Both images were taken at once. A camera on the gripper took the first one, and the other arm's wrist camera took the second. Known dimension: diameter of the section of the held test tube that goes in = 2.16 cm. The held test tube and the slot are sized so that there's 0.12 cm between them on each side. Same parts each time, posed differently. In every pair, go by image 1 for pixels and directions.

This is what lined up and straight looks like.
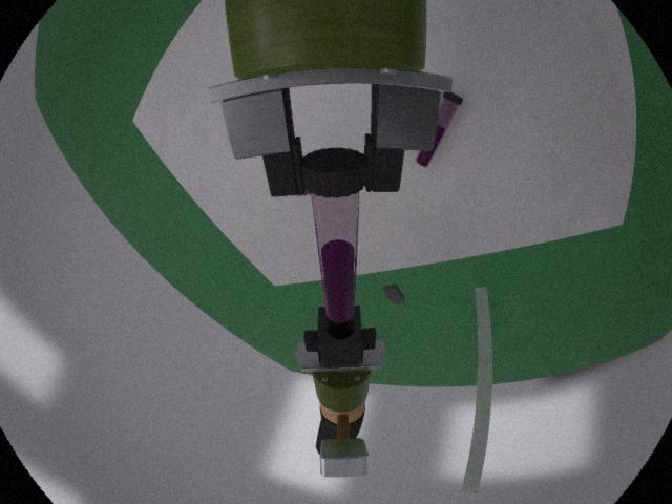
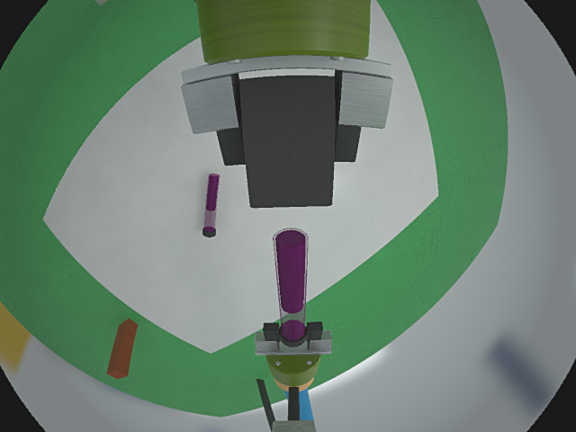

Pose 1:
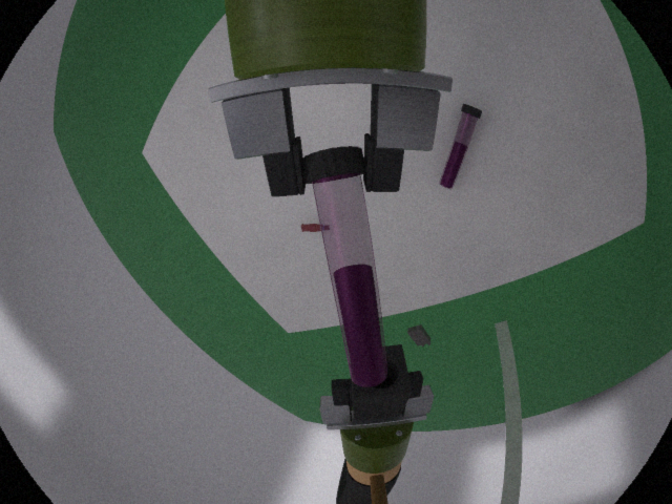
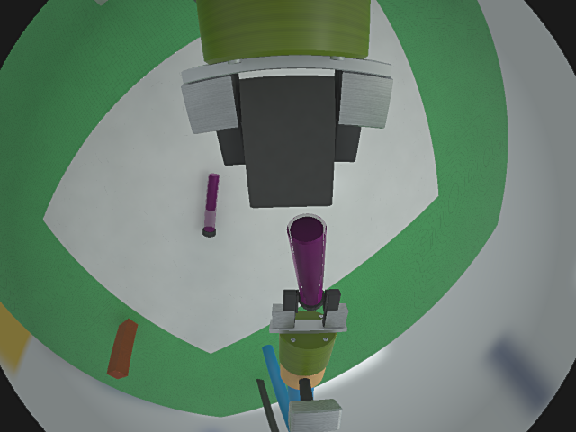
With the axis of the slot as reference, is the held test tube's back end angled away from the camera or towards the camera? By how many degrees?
Away, 20 degrees
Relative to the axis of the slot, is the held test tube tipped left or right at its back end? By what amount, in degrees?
Left, 9 degrees
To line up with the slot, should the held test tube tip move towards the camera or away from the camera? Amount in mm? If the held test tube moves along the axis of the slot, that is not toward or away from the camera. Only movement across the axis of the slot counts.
Away, 10.7 mm
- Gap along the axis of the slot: 15.3 mm
